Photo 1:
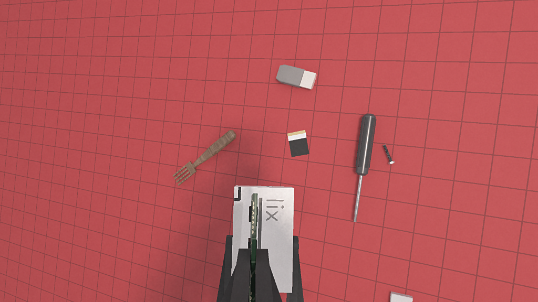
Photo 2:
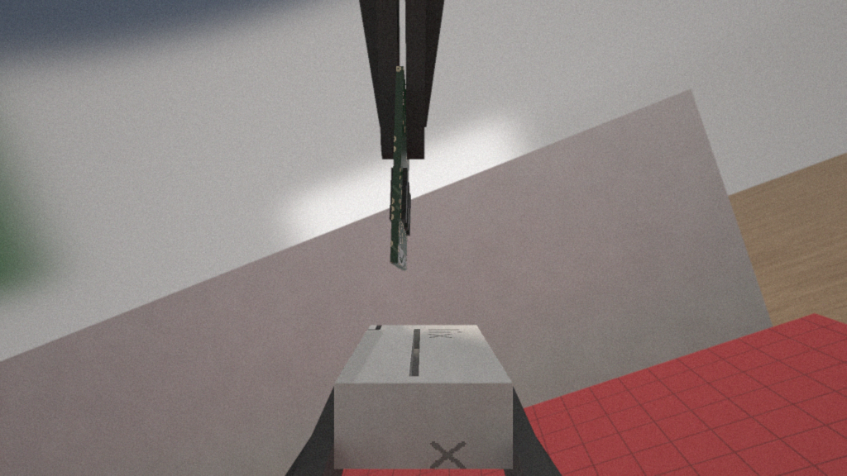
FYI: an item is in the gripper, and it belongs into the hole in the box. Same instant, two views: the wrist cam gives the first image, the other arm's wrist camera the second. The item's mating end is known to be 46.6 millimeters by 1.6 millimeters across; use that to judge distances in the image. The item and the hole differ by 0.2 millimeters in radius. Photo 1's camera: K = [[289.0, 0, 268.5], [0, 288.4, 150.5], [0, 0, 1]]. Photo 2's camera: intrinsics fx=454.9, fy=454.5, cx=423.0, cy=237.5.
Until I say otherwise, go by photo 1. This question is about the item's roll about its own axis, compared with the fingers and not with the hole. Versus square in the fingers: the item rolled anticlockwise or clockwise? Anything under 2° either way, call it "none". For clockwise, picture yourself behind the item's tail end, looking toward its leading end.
none

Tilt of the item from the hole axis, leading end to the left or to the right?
Left

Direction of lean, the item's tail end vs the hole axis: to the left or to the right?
Right

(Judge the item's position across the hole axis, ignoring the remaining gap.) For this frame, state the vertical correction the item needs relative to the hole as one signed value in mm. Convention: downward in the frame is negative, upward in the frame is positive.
-3 mm

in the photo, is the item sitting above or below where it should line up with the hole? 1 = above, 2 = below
1

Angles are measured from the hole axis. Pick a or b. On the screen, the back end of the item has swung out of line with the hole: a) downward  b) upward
b

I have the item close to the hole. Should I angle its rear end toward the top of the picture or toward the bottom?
Bottom

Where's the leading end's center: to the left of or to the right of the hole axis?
Left

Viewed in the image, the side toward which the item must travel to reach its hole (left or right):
Right

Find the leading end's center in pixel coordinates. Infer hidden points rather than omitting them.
[251, 244]

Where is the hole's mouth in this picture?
[259, 240]

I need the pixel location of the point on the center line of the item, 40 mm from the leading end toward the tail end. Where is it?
[253, 262]

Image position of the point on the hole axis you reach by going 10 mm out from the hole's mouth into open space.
[259, 245]

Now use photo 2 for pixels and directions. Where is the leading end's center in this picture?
[399, 267]

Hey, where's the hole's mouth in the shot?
[415, 347]

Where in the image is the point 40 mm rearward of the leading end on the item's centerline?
[404, 114]

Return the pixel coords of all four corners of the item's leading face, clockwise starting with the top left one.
[390, 263], [397, 263], [406, 270], [400, 270]

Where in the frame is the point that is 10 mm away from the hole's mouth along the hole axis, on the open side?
[415, 306]

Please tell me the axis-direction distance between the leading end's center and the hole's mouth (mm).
19 mm

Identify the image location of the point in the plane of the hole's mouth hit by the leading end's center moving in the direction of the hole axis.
[399, 345]

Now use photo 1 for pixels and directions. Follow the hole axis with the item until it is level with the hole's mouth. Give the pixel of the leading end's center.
[252, 235]
